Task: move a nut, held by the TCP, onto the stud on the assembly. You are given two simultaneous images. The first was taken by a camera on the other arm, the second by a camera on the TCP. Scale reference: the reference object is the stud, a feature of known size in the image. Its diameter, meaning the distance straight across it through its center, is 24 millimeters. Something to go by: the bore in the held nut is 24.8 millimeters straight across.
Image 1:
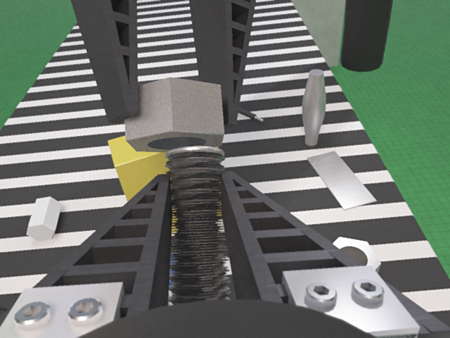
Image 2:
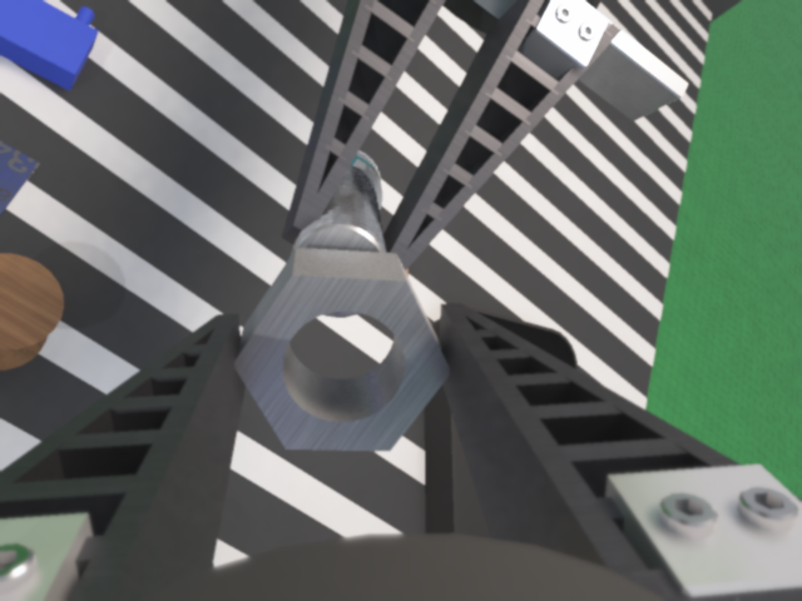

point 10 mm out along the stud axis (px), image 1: (194, 127)
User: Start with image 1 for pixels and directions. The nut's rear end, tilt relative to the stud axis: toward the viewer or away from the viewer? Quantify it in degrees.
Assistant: toward, 1 degree
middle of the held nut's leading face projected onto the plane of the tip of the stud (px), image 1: (177, 157)
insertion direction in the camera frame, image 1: [0.04, 0.99, -0.15]
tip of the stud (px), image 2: (338, 272)
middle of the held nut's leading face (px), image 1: (177, 143)
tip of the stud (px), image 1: (194, 152)
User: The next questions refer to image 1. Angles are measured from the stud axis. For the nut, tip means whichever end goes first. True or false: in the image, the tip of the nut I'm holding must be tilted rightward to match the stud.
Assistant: False
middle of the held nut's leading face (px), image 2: (341, 330)
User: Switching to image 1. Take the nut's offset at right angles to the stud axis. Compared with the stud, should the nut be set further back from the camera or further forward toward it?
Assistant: Further forward
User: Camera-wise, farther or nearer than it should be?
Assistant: Farther
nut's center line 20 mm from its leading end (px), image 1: (174, 97)
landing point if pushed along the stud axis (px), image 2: (341, 321)
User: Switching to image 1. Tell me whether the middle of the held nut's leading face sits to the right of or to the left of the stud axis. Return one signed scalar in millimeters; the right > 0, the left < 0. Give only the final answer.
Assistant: -7
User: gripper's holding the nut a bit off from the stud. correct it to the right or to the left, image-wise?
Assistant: to the right
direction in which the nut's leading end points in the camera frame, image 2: [-0.10, -0.34, 0.93]
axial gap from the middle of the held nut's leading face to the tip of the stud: 6 mm
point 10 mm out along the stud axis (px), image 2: (337, 286)
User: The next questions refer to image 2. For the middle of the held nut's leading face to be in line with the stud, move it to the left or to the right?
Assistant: left
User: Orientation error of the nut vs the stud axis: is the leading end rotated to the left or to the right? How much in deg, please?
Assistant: left, 3 degrees
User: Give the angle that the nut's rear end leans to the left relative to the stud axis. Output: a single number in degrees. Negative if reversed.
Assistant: -3
